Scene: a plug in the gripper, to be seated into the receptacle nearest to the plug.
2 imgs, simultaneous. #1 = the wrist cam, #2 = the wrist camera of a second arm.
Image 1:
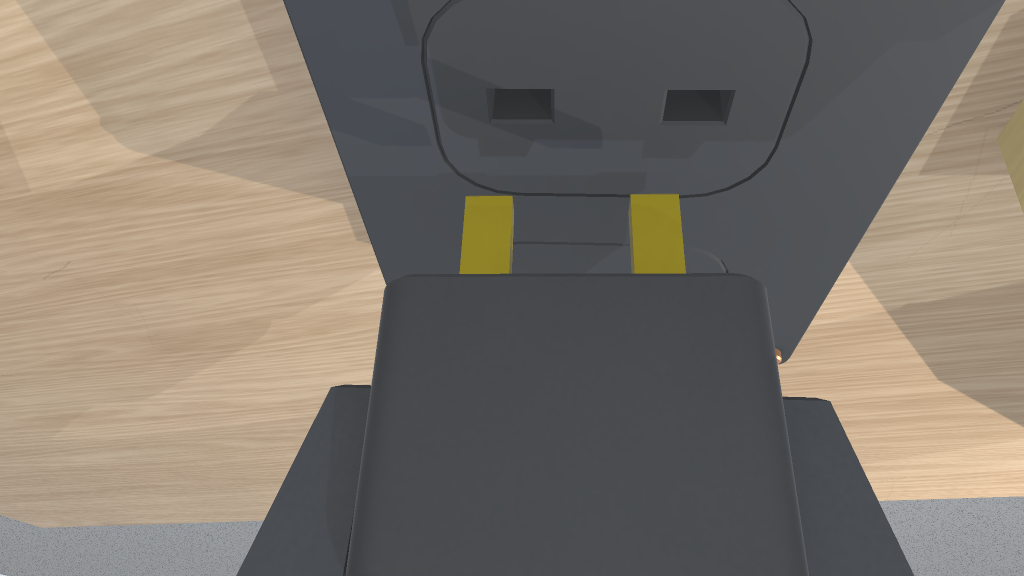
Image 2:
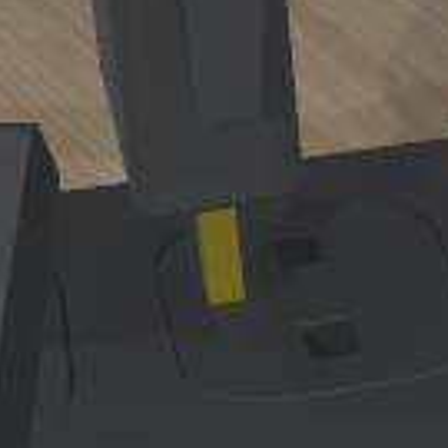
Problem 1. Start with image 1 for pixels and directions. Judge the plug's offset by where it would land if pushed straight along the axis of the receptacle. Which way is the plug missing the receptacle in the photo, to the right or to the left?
It's missing it to the left.

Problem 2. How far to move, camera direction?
11.6 mm toward the camera.

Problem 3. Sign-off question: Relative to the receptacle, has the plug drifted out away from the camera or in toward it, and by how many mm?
Out away from the camera, 11.6 mm
